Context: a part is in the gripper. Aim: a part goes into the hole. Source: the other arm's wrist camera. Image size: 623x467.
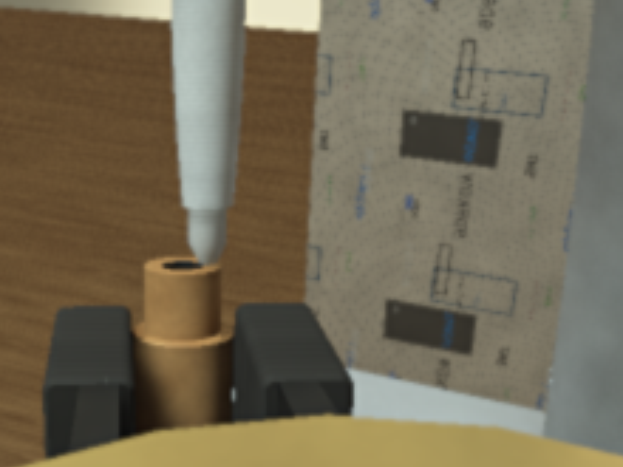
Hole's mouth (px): (182, 265)
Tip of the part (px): (207, 263)
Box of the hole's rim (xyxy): [163, 261, 202, 269]
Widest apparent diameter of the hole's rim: 40 px
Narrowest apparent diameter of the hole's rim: 9 px
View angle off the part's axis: 78 deg
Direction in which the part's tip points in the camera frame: [0.03, 0.95, 0.31]
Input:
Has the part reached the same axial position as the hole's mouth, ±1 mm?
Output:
Yes
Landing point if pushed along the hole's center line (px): (207, 264)
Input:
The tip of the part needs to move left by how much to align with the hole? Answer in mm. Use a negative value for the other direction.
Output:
2.9
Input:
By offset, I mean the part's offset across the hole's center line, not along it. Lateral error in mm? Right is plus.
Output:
2.9 mm
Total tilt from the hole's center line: 0 deg
